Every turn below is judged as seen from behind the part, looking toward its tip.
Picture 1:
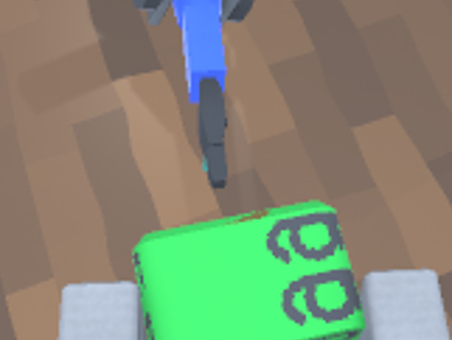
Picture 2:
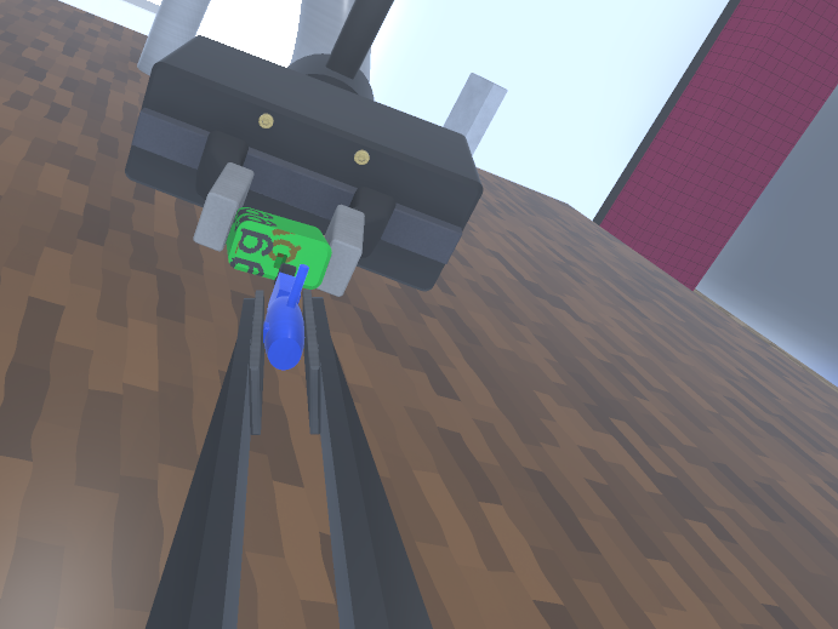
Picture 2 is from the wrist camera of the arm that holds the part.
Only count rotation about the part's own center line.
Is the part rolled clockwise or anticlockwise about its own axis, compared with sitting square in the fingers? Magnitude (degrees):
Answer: 19 degrees clockwise
